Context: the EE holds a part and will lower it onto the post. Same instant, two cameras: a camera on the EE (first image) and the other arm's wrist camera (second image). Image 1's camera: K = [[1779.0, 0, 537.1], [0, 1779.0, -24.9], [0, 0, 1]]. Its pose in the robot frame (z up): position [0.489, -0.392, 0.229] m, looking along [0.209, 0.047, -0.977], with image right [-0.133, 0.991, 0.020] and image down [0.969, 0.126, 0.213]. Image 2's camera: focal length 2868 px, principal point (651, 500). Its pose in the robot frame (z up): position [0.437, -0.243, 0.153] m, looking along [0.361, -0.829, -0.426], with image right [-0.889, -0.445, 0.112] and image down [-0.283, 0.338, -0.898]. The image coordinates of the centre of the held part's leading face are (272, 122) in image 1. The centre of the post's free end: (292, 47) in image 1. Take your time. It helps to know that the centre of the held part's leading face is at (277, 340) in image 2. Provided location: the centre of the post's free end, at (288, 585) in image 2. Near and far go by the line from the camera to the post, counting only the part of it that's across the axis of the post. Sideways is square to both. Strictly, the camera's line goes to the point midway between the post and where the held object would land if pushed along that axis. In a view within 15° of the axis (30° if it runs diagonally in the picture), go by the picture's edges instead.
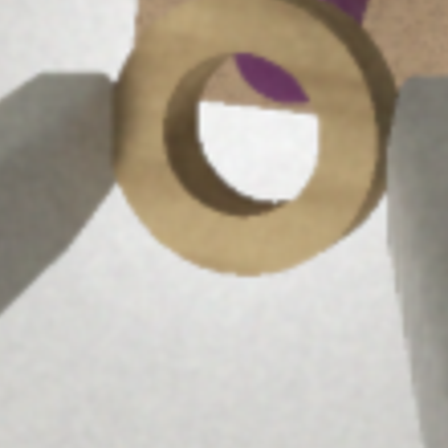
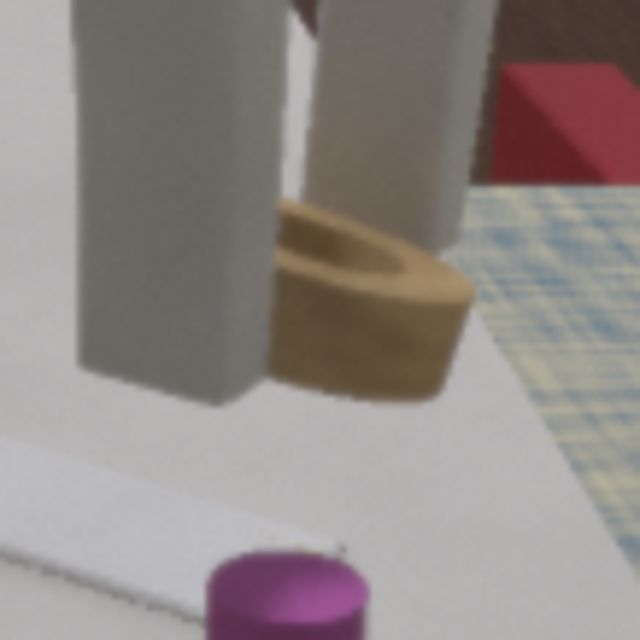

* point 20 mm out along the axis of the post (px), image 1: (266, 102)
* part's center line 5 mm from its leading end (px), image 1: (252, 130)
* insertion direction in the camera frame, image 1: [-0.02, -0.21, 0.98]
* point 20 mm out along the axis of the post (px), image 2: (304, 341)
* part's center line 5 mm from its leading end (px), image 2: (298, 276)
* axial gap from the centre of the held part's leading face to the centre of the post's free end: 0.0198 m
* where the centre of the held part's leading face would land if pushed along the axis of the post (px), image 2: (262, 581)
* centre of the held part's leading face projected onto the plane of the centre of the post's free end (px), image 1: (297, 65)
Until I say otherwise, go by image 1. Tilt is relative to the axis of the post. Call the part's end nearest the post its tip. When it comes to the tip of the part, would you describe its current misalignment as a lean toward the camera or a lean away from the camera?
Away
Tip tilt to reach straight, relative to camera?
2° toward the camera.
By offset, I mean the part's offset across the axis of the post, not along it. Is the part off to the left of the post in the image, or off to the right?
It's off to the right.
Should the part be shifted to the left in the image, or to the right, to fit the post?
It should be shifted to the left.
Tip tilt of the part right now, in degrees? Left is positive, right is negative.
-16°
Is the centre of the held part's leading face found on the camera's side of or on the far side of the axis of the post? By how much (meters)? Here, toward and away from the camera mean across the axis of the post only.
far side, 0.0015 m
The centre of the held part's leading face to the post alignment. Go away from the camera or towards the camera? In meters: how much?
towards, 0.0015 m
